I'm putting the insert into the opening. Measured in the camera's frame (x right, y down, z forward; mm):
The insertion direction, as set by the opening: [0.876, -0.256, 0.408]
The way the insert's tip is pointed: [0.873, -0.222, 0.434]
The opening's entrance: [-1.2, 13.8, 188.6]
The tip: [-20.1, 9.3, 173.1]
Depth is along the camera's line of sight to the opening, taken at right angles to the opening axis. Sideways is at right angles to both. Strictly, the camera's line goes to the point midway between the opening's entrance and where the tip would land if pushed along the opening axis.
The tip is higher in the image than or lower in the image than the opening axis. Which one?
Higher
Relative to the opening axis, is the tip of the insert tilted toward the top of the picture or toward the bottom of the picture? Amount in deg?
Down, 1.7°
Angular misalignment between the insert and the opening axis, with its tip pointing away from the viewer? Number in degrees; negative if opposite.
1.7
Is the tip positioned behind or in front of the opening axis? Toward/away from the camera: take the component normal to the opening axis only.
In front
